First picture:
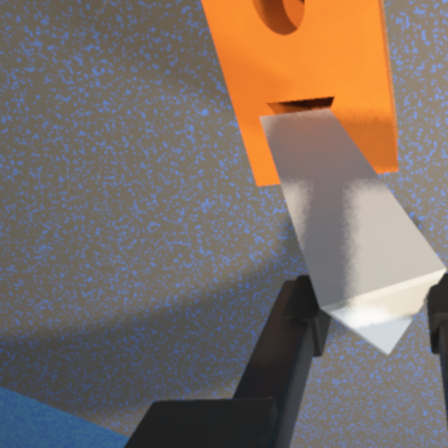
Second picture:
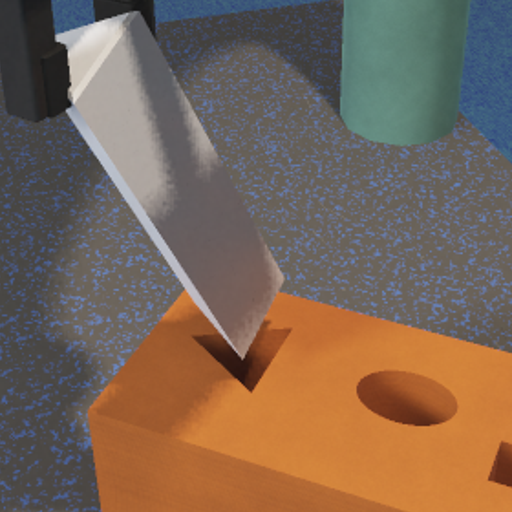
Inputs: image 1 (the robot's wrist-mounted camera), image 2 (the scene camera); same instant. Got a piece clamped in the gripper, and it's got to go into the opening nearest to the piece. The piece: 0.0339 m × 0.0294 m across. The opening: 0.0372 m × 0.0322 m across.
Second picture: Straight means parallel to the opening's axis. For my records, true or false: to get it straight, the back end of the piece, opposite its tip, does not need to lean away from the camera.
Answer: False

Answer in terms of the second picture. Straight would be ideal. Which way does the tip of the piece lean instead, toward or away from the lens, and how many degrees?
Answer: Away from the lens, 15°

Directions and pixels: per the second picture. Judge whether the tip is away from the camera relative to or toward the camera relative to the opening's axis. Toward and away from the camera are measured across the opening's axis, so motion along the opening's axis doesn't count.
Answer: Away

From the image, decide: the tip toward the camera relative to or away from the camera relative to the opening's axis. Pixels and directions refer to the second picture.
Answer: Away

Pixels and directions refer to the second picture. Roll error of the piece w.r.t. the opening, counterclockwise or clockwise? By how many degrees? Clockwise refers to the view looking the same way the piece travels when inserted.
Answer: Clockwise, 6 deg

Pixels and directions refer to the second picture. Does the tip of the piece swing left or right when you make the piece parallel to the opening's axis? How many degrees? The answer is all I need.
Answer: Left, 19 deg

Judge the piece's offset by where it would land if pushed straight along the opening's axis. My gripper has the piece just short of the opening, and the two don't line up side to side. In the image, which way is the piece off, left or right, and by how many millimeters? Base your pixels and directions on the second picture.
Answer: Left, 1.1 mm

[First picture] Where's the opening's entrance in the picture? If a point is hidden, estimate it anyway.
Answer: (305, 119)

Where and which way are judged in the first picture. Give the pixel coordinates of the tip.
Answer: (297, 129)

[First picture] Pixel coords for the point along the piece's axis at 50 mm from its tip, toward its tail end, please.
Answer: (320, 176)

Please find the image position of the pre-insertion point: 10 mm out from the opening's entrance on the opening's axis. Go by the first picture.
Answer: (300, 124)

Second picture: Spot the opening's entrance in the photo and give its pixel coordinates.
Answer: (245, 351)

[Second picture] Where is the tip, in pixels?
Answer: (241, 314)

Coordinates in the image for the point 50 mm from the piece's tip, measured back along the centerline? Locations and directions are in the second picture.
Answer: (187, 227)

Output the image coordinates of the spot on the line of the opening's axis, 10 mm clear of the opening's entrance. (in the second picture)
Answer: (244, 329)

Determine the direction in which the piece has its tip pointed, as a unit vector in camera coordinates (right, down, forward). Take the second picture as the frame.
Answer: [0.29, 0.59, 0.75]

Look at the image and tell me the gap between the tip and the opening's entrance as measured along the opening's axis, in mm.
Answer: 15.8 mm

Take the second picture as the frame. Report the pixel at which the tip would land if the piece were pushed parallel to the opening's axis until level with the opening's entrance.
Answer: (242, 348)

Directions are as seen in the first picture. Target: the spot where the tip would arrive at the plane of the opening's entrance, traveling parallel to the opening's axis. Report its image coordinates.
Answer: (304, 122)
